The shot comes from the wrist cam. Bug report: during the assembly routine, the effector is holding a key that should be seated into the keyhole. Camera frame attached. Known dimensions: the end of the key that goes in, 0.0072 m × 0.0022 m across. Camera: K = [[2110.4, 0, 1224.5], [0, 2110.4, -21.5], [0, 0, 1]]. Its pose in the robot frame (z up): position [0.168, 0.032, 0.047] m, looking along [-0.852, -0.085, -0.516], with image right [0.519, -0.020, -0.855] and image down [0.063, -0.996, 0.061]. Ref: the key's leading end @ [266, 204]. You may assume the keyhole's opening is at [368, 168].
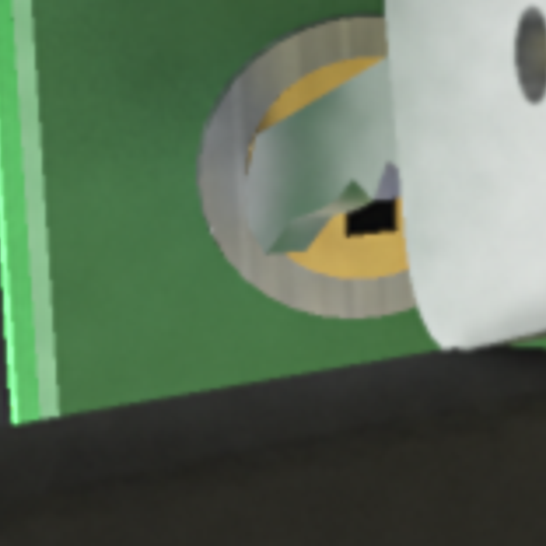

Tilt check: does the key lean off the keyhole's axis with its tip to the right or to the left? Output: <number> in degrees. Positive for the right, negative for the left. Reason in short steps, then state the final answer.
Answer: Tip at [266, 204]
30 mm back along its center line: [443, 116]
If it were straight, that would be at [356, 332]
The difference has a component of 104.1 px to the right
At about 23.34 px/mm, that's 104.1 / 23.34 = 4.5 mm
Its tail end leans asin(4.5 / 30) = 9° that way, so its tip points to the left
So: -9
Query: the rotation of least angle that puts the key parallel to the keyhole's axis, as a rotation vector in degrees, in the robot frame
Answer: [0, -9, -18]
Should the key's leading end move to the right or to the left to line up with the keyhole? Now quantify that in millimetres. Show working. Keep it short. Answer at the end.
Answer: Tip at [266, 204], keyhole at [368, 168]
Gap along the axis ≈ 0.6 mm
Pushed straight in, it lands at [265, 202]
Its miss has a component of 105.2 px to the left
Scale that way ≈ 18.7 px/mm
Offset = 105.2 / 18.7 = 5.6 mm
So: right, 5.6 mm
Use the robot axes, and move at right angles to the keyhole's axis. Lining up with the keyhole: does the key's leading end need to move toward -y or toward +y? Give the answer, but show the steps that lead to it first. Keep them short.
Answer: Move to the right ≈ 5.6 mm, along [0.00, 0.00, -1.00]
Move toward the bottom of the picture ≈ -1.4 mm, along [-0.04, -1.00, 0.00]
y: 5.6 × 0.0 + -1.4 × -1.0 = 1.4 mm
So: +y
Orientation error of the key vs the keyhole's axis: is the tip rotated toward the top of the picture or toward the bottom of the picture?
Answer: down
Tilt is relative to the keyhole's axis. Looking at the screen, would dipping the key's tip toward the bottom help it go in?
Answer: No
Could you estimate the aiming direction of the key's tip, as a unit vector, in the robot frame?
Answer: [-0.95, -0.27, 0.15]
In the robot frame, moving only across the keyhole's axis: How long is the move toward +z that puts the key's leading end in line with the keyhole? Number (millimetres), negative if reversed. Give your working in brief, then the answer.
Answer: Move to the right ≈ 5.6 mm, along [0.00, 0.00, -1.00]
Move toward the bottom of the picture ≈ -1.4 mm, along [-0.04, -1.00, 0.00]
z: 5.6 × -1.0 + -1.4 × 0.0 = -5.6 mm
So: -5.6
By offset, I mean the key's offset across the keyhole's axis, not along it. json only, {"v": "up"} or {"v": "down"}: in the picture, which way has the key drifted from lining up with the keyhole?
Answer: {"v": "down"}
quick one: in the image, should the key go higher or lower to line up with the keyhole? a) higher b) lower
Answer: a
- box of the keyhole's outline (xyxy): [338, 99, 398, 237]
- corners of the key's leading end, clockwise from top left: [245, 187], [285, 184], [288, 221], [248, 224]
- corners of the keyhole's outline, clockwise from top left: [338, 104], [391, 99], [398, 231], [345, 237]
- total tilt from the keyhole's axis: 20°
